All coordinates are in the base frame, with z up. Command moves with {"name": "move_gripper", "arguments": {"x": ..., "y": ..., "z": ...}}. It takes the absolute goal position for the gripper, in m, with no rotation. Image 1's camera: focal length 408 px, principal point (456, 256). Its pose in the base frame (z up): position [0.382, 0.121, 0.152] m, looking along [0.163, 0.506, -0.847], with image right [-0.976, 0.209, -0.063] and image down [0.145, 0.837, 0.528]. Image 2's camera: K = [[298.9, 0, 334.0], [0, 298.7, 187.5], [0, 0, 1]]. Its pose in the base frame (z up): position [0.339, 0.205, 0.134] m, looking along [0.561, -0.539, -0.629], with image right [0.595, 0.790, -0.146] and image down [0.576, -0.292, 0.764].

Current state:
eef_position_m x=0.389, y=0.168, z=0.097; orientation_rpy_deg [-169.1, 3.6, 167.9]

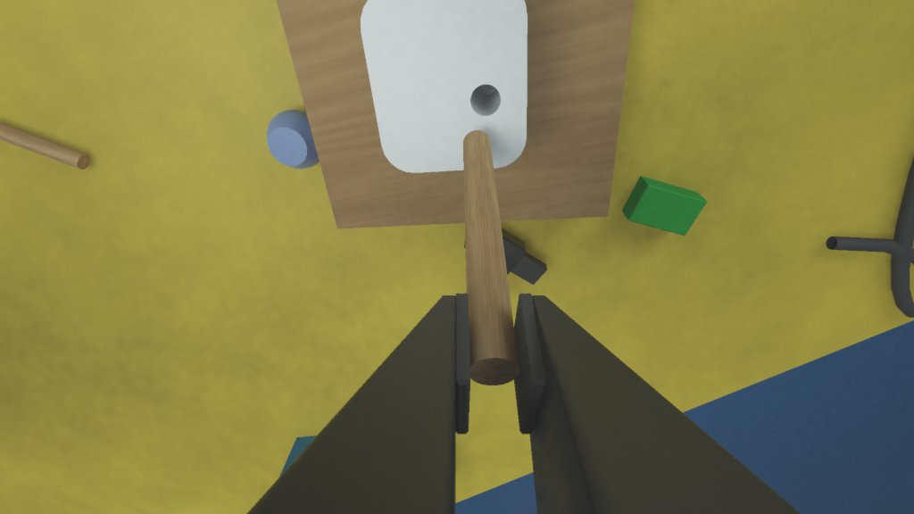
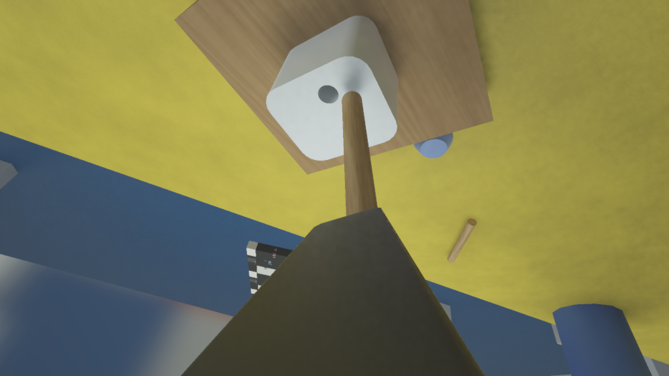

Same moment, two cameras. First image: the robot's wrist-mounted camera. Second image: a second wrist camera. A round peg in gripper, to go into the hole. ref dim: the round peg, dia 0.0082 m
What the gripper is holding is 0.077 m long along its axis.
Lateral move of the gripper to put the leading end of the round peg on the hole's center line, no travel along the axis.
{"name": "move_gripper", "arguments": {"x": 0.385, "y": 0.158, "z": 0.097}}
